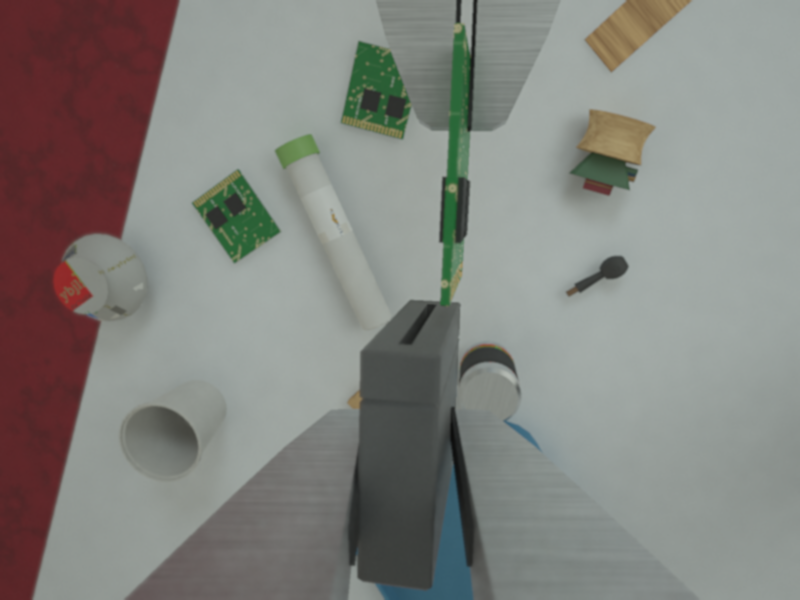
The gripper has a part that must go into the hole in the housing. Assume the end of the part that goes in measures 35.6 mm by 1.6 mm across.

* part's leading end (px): [452, 289]
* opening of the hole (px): [420, 320]
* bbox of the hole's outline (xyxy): [398, 303, 437, 345]
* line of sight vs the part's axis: 81°
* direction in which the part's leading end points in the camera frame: [-0.04, 0.98, 0.19]
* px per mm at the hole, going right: 5.6
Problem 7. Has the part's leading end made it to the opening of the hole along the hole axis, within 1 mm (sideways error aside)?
no
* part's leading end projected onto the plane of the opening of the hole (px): [451, 312]
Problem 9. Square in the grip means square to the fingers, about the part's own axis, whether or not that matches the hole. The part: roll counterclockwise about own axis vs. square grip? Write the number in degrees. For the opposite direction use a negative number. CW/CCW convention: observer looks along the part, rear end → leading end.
-3
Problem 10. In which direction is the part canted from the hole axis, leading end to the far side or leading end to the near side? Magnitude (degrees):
1° to the far side
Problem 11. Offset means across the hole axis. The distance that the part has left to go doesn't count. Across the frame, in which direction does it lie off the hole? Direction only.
right
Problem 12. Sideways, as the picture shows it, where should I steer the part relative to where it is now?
Further left
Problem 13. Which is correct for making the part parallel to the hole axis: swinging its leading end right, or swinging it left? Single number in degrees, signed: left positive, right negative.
-1
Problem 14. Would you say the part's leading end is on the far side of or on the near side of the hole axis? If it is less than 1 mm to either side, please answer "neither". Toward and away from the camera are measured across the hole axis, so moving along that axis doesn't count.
far side
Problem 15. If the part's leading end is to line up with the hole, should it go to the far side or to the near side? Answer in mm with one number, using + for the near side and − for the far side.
9.5
